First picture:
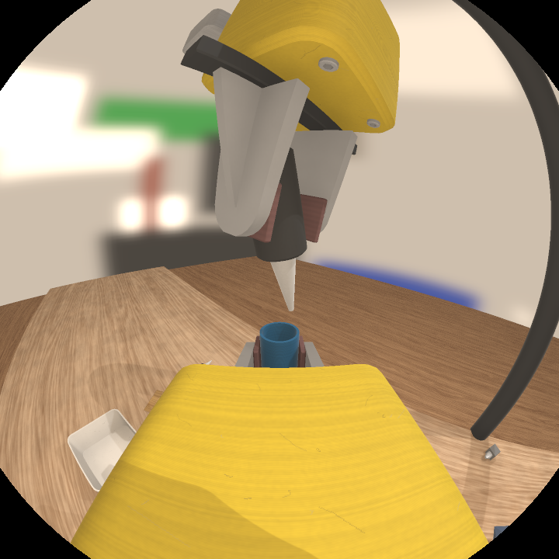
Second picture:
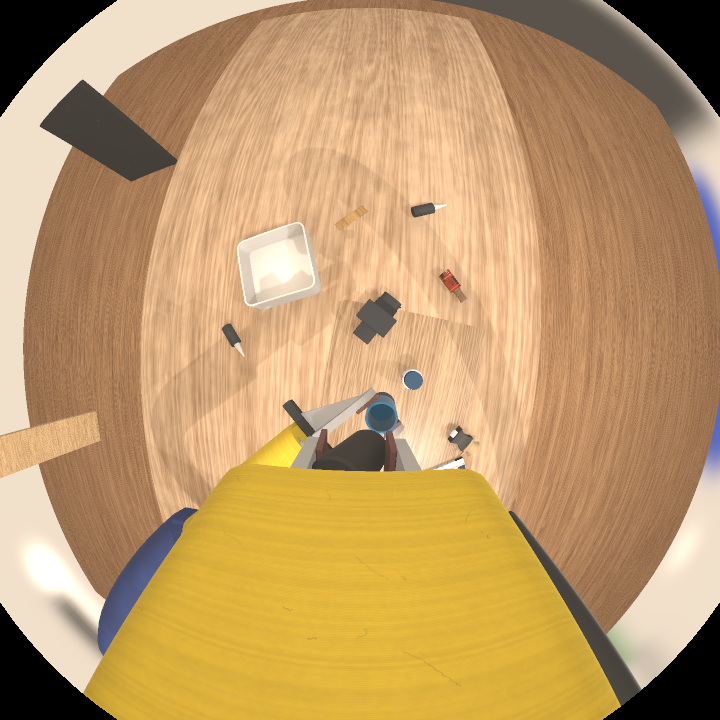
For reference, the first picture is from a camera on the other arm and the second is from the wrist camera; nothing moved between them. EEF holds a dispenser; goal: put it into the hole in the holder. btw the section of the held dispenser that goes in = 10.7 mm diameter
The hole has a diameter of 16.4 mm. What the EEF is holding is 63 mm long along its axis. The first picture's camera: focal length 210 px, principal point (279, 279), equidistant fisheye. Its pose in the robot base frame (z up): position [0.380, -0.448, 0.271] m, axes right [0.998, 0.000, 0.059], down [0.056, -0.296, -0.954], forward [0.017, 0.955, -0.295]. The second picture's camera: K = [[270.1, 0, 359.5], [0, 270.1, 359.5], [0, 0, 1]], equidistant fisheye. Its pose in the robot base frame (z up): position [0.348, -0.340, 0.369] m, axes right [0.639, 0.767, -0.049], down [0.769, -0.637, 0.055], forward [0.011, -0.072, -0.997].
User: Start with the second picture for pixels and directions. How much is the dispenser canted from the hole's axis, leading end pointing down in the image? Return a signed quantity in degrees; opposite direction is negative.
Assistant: 1
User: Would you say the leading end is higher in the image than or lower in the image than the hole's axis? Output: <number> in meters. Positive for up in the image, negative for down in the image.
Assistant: -0.0061
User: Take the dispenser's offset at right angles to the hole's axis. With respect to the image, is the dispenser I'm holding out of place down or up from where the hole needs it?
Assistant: down
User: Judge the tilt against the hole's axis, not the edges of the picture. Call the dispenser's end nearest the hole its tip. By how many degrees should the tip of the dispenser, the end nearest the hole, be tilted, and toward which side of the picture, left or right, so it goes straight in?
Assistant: 13° to the left
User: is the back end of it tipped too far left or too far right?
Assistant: left
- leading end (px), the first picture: (291, 309)
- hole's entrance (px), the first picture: (279, 331)
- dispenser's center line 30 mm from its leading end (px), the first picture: (280, 242)
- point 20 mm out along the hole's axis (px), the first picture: (279, 291)
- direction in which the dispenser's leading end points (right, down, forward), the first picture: [0.16, 0.88, 0.45]
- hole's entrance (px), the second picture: (381, 418)
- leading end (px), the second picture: (382, 434)
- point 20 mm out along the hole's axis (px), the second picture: (381, 426)
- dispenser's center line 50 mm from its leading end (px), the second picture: (348, 469)
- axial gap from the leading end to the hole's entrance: 0.0130 m
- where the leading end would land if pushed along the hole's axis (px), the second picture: (382, 428)
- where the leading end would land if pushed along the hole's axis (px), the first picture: (290, 335)
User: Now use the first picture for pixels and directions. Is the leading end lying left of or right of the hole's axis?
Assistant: right
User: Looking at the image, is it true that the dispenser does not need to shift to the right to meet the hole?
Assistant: Yes
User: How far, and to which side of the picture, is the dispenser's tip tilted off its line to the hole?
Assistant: 9° to the right
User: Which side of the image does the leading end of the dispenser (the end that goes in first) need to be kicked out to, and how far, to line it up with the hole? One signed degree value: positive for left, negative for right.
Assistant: 9°
